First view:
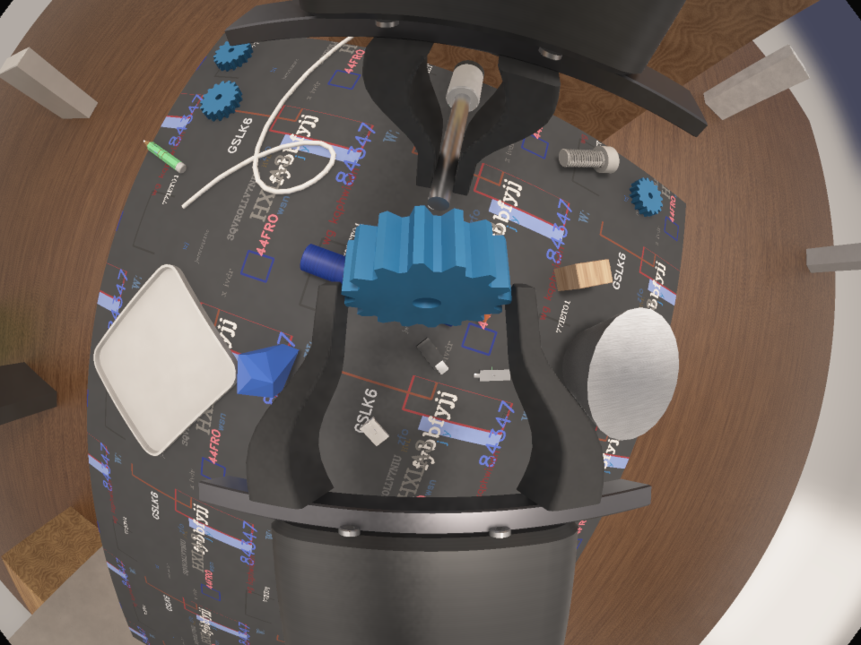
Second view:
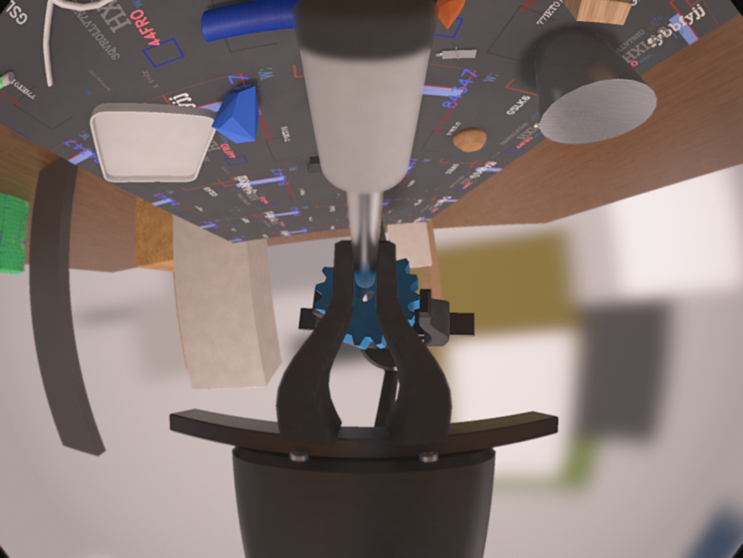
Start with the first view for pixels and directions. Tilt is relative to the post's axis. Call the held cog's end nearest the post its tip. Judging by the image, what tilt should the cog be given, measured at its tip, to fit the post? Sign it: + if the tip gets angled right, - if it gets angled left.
10°
